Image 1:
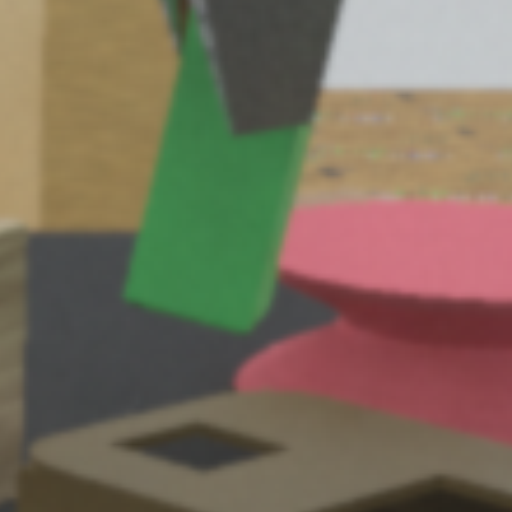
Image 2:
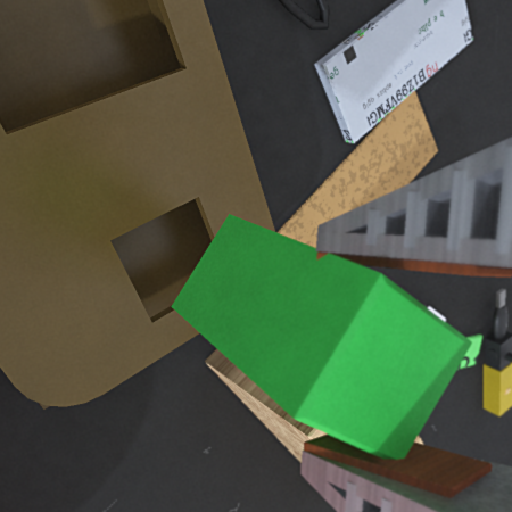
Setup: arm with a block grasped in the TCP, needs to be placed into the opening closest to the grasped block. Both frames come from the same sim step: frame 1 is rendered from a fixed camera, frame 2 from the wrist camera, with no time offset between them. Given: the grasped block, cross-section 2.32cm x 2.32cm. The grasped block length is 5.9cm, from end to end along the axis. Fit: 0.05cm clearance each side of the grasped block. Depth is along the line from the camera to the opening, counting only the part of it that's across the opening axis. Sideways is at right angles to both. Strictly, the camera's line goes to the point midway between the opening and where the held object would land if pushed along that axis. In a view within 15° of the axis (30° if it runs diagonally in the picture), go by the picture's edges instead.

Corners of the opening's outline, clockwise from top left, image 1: x=107, y=443, x=197, y=421, x=293, y=448, x=203, y=472
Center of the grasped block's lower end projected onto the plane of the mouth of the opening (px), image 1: x=190, y=449

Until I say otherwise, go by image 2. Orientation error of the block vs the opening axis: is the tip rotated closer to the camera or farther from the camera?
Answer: Farther

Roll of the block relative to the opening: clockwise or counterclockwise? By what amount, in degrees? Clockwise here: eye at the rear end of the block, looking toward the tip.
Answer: Counterclockwise, 33°

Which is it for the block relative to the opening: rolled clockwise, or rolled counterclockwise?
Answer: Counterclockwise
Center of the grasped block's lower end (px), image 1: x=196, y=307
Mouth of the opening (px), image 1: x=200, y=446
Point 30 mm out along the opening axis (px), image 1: x=206, y=287
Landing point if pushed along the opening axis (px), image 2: x=184, y=254
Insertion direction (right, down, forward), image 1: [-0.05, 0.97, 0.25]
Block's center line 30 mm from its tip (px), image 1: x=234, y=148

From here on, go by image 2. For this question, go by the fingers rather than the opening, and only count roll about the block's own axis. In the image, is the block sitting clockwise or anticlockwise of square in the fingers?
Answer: clockwise

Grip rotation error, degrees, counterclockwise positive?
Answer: -27°
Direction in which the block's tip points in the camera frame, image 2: [-0.56, -0.29, 0.78]
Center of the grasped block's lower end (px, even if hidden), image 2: x=241, y=284

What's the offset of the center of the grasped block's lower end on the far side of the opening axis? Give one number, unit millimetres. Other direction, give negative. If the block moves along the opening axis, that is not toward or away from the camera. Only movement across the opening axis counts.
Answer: 1.5

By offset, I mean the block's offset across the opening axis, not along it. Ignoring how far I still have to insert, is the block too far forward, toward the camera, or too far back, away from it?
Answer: It's too far back.

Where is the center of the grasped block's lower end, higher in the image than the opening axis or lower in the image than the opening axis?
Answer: Higher

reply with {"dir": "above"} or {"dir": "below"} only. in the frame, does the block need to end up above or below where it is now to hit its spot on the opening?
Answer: {"dir": "below"}
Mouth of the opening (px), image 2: x=175, y=260
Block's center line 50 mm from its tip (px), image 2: x=362, y=359

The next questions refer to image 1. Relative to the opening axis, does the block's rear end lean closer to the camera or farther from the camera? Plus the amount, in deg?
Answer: Farther, 1°

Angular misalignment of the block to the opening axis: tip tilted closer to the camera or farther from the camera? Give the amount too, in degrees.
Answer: Closer, 1°
